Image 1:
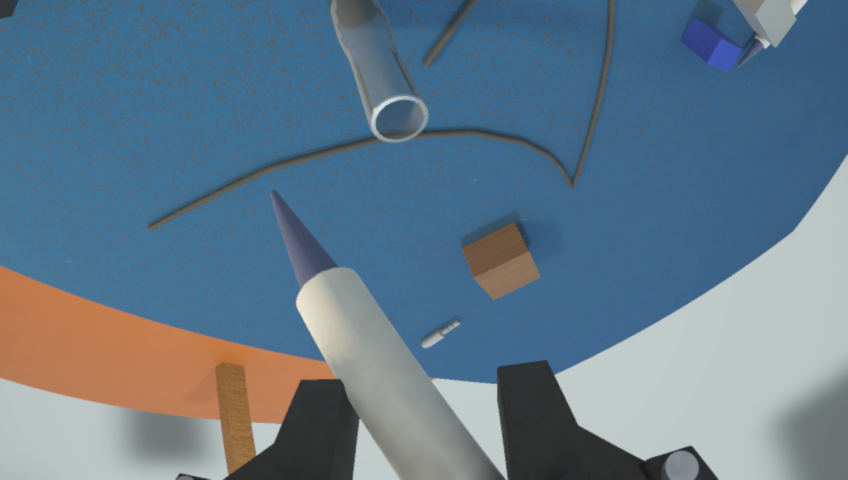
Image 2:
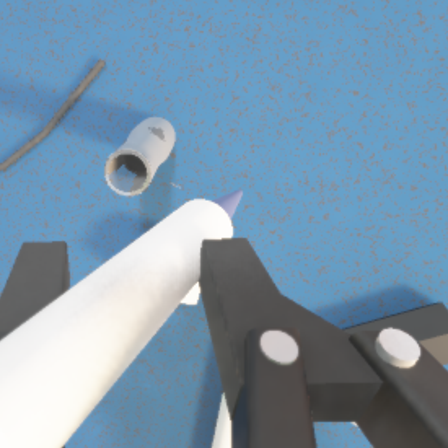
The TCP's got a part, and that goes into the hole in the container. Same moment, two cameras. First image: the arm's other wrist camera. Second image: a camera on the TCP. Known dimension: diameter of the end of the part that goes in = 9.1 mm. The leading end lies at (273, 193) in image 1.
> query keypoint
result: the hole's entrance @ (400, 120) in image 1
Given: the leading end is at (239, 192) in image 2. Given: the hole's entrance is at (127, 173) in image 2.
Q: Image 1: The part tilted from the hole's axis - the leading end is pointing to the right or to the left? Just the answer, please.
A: Left

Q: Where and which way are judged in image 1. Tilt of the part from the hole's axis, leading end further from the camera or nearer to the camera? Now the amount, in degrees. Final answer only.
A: 3° further

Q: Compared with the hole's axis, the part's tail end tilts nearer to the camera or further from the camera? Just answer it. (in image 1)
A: Nearer

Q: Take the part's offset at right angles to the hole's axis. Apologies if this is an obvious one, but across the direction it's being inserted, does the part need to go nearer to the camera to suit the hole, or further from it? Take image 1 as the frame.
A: nearer

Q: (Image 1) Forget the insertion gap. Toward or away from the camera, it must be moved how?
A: Toward the camera

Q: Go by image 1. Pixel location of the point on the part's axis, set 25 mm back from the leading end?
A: (315, 270)

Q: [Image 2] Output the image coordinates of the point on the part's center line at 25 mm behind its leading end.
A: (211, 219)

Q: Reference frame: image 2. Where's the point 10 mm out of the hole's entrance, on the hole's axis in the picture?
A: (121, 180)

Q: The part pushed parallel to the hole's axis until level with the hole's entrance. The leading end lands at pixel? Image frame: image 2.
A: (236, 181)

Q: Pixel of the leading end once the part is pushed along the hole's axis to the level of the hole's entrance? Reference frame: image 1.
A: (272, 157)
